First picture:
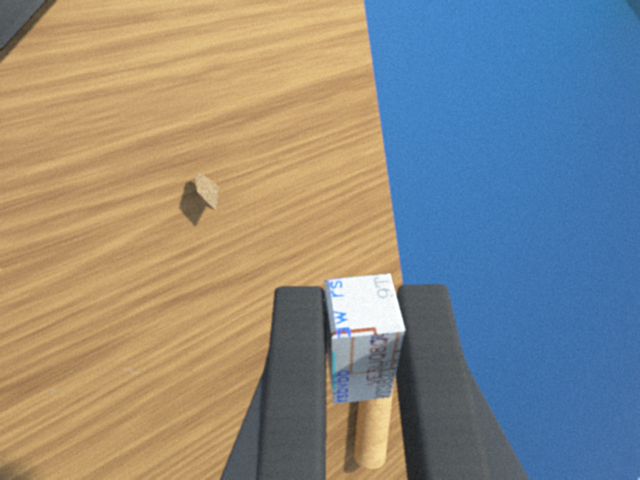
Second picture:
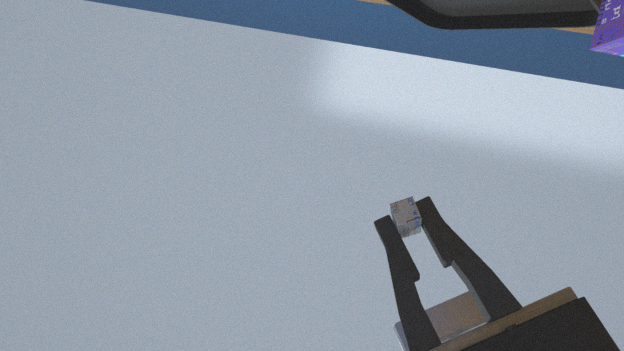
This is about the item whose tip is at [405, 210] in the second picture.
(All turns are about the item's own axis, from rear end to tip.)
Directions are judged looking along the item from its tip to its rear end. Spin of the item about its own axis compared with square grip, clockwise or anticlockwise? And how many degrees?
6° clockwise
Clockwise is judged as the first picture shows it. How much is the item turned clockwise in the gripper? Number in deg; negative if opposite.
-6
